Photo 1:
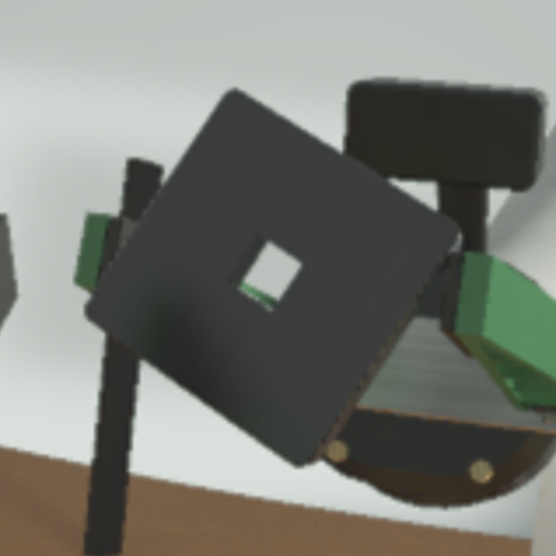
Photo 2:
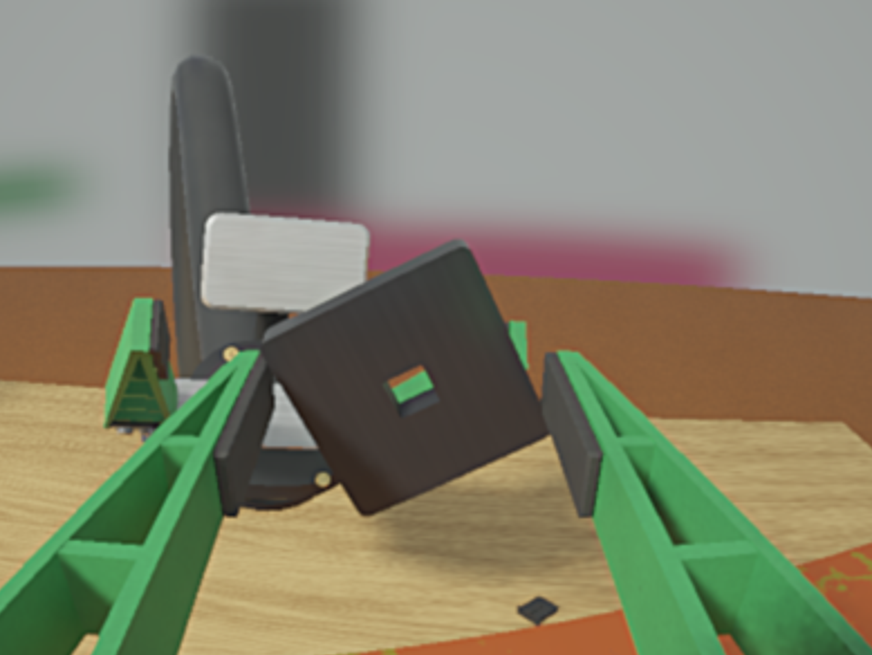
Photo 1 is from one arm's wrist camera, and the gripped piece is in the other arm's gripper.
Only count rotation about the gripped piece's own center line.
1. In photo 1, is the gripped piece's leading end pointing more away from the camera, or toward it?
Toward
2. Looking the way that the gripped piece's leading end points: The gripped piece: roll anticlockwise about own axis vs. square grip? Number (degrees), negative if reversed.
+26
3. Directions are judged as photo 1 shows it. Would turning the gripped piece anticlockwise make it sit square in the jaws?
Yes
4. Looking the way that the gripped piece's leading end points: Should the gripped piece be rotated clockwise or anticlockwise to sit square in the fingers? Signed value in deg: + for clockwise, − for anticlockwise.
+26
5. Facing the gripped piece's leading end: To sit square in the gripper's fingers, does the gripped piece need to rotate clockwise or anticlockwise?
Anticlockwise
